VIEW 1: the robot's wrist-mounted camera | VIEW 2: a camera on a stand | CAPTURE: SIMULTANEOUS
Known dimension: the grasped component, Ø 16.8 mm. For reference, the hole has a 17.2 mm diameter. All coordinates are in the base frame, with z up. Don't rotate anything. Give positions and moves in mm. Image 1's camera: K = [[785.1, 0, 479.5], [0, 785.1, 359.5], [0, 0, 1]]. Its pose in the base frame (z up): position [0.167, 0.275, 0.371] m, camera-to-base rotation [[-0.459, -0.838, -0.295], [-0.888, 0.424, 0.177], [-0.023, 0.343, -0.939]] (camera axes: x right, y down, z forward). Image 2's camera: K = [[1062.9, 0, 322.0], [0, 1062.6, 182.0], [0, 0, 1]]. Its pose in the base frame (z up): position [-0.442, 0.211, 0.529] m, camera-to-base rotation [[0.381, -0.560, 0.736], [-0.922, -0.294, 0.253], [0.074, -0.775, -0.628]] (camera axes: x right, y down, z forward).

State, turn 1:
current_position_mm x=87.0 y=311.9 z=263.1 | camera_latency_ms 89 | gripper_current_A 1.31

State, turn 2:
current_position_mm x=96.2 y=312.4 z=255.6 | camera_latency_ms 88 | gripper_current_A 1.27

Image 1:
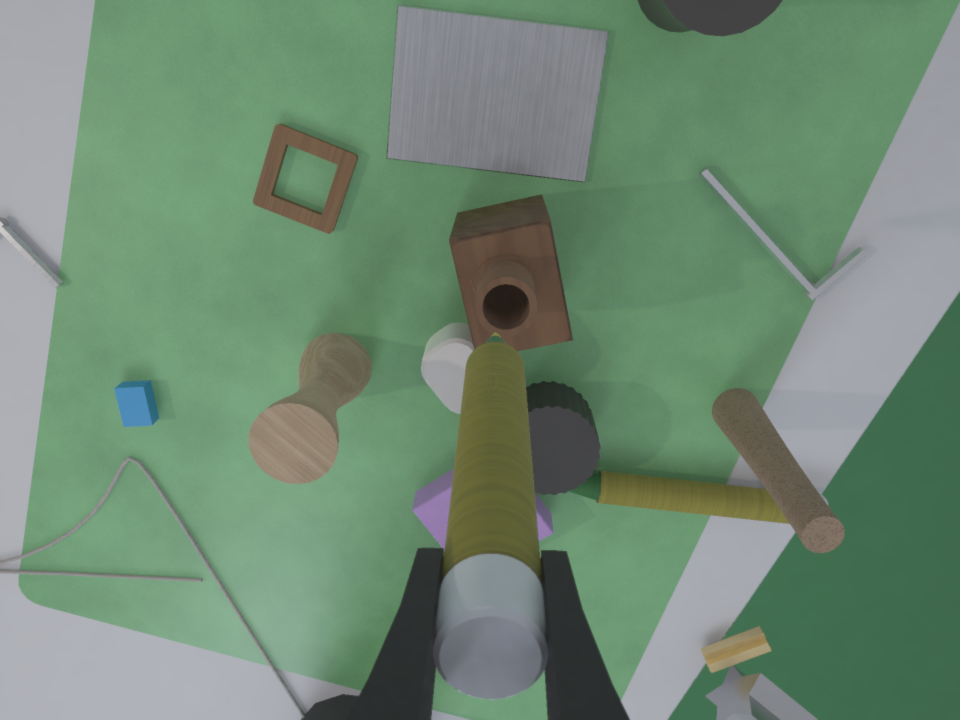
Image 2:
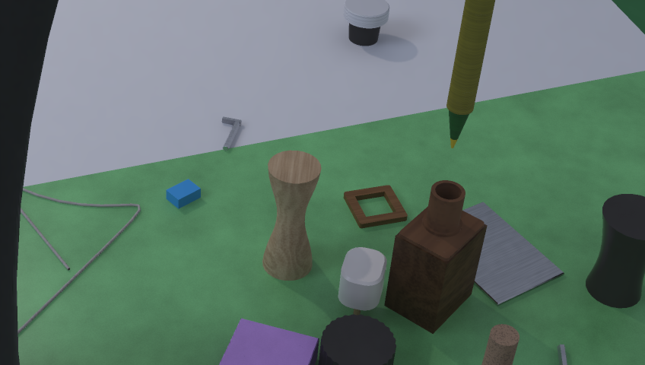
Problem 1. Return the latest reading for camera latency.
88 ms

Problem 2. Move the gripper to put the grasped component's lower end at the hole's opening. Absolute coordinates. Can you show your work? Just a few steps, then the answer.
Now at x=96.2 y=312.4 z=255.6
Move by x=-1.9 y=-3.2 z=-33.1
x: 96.2 - 1.9 = 94.3
y: 312.4 - 3.2 = 309.2
z: 255.6 - 33.1 = 222.5
=> x=94.3 y=309.2 z=222.5

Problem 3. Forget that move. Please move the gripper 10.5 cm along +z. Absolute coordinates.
x=96.2 y=312.4 z=360.6
